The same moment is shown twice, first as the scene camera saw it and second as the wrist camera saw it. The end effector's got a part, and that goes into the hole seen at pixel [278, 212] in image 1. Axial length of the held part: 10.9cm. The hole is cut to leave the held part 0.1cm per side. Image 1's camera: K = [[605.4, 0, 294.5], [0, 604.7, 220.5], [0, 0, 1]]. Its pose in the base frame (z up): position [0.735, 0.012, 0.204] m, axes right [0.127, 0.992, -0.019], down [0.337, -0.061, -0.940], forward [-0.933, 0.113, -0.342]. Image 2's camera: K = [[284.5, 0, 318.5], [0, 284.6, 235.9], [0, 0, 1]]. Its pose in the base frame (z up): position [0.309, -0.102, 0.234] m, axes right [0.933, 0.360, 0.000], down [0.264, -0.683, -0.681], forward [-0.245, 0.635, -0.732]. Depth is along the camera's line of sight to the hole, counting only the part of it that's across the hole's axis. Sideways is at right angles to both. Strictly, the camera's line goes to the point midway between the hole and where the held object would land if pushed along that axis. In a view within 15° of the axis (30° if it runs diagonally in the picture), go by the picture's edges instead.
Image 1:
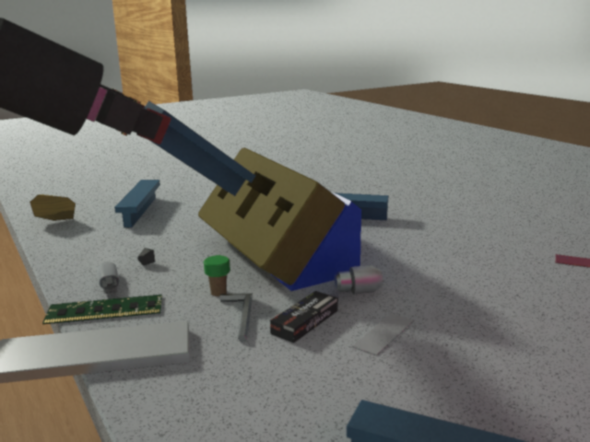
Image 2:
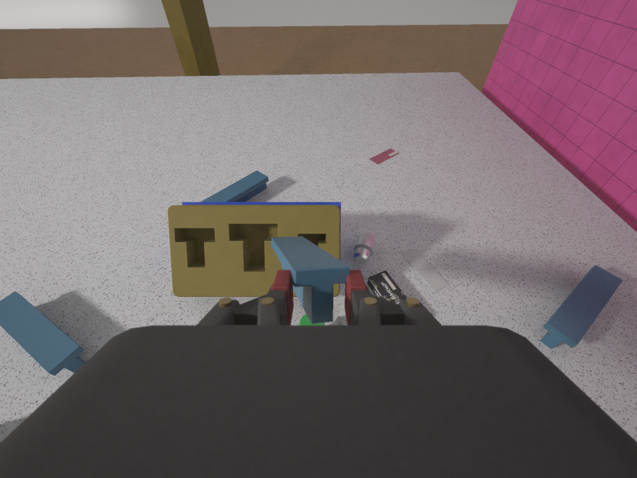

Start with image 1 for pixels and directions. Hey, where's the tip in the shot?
(239, 182)
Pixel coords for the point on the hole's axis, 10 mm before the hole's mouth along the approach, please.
(270, 207)
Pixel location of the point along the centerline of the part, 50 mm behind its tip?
(201, 156)
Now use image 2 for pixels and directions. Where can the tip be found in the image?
(287, 251)
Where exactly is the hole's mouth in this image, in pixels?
(312, 247)
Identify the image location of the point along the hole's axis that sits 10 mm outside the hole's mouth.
(311, 249)
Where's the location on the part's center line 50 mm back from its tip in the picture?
(298, 265)
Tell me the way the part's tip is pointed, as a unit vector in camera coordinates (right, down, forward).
[-0.25, -0.12, 0.96]
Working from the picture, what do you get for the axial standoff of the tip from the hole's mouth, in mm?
37.4 mm
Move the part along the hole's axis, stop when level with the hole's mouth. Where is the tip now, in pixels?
(291, 244)
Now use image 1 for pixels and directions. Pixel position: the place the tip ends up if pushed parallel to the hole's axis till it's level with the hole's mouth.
(270, 203)
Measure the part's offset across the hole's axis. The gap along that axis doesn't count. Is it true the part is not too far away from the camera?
No
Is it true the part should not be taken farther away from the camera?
Yes
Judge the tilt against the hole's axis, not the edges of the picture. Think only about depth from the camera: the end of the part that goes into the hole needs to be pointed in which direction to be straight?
Toward the camera
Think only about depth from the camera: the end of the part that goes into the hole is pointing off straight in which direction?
Away from the camera
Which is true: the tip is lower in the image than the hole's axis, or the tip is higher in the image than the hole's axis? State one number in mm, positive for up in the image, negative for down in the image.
2.4
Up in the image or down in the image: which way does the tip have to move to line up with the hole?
Down
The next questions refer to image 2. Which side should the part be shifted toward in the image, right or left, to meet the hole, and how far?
Right, 19.0 mm
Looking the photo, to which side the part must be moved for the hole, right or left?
Right
